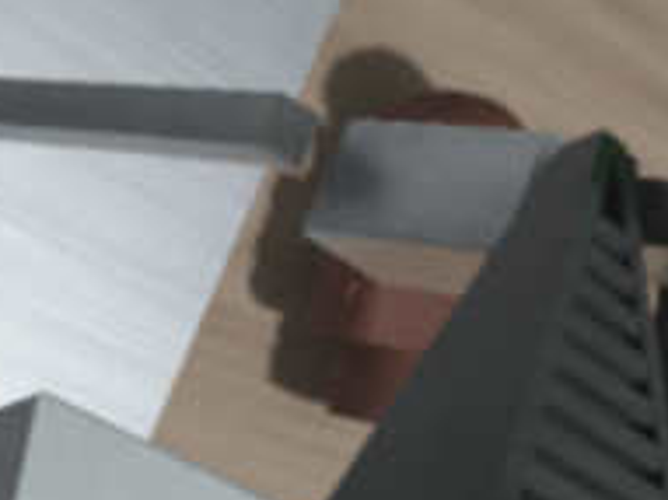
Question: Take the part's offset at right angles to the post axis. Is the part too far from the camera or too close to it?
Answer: Too far from the camera, by 9 mm.

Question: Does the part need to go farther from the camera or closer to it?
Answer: Closer to the camera, by 9 mm.

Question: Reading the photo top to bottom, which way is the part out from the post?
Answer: Toward the bottom

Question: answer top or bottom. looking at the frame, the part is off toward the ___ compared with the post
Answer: bottom

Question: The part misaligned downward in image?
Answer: Yes

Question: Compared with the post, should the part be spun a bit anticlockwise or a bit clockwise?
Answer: anticlockwise

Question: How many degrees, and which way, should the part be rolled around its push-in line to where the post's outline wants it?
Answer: 5° counterclockwise.
